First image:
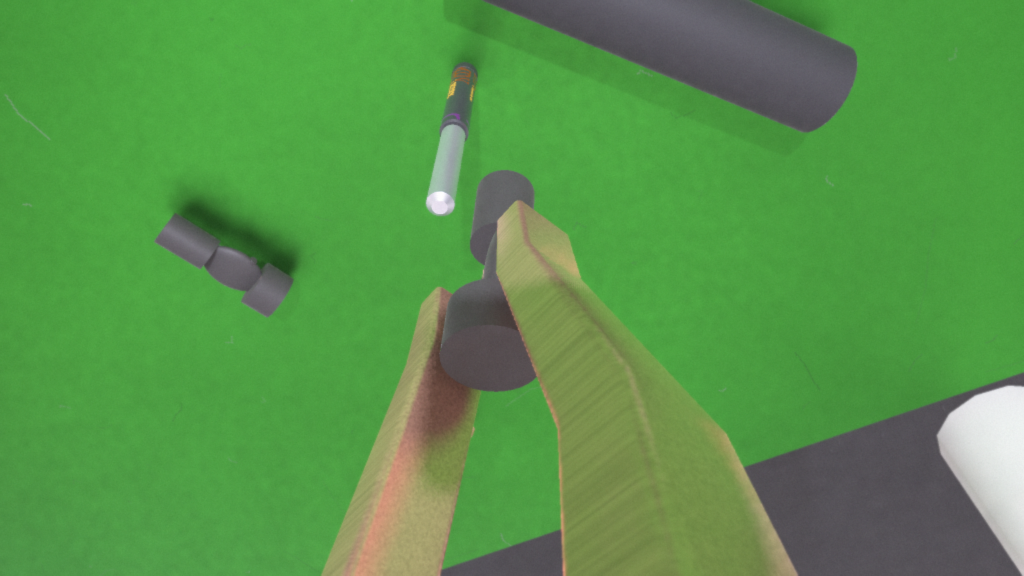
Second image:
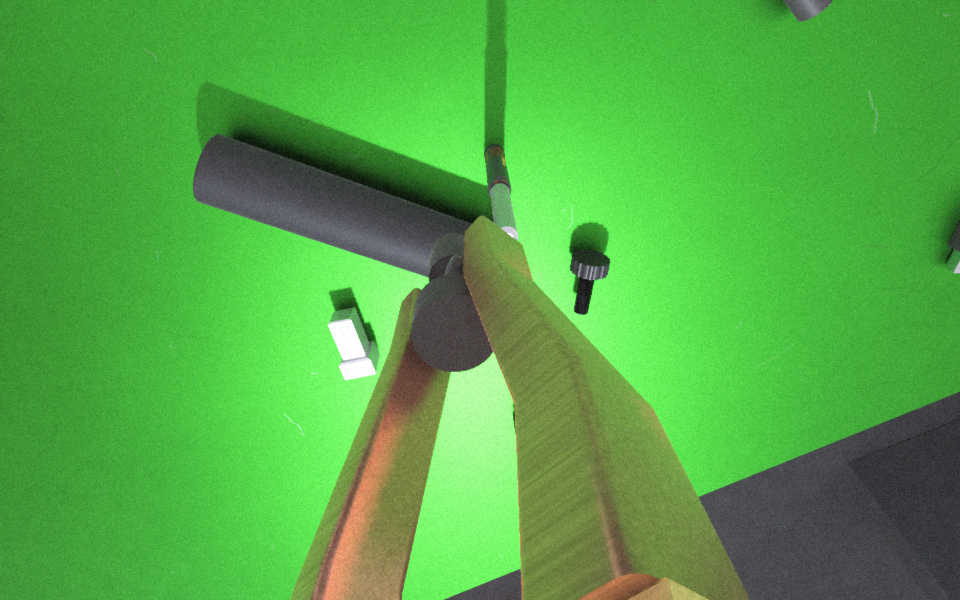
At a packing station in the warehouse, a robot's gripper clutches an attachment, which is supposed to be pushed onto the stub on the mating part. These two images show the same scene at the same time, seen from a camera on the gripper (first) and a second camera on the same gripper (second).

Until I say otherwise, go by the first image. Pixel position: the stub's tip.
[439, 207]
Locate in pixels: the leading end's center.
[505, 193]
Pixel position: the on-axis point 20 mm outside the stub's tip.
[431, 251]
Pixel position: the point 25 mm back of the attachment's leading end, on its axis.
[500, 258]
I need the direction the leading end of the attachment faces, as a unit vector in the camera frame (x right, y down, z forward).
[0.04, -0.70, 0.71]
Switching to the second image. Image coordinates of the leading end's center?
[453, 254]
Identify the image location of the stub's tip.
[507, 238]
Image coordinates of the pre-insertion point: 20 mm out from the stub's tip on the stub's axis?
[511, 267]
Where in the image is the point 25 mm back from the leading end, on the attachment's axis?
[454, 284]
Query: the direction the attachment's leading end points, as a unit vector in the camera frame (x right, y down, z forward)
[-0.04, -0.40, 0.92]
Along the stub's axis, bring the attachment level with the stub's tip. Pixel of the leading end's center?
[453, 253]
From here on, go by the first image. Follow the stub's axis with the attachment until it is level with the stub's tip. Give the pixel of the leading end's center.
[505, 191]
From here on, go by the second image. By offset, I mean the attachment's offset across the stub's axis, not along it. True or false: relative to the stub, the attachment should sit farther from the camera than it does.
False
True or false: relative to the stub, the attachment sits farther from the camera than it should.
True
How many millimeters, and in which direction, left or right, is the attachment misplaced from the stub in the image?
18 mm, left
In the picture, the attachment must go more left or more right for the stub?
More right
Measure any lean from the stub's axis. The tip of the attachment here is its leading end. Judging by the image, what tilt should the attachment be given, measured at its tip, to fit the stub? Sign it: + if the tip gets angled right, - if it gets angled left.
2°
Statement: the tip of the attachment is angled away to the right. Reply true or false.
false
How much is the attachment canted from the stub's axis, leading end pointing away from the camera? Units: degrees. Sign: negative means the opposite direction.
6
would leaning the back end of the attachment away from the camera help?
yes
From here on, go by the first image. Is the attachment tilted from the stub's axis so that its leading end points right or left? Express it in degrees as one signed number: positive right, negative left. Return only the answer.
1
